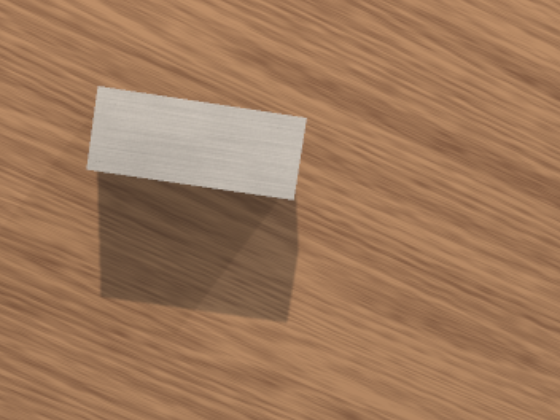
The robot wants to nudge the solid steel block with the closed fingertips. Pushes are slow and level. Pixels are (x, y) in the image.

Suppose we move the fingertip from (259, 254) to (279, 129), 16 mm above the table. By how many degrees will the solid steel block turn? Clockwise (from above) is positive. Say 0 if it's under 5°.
-37
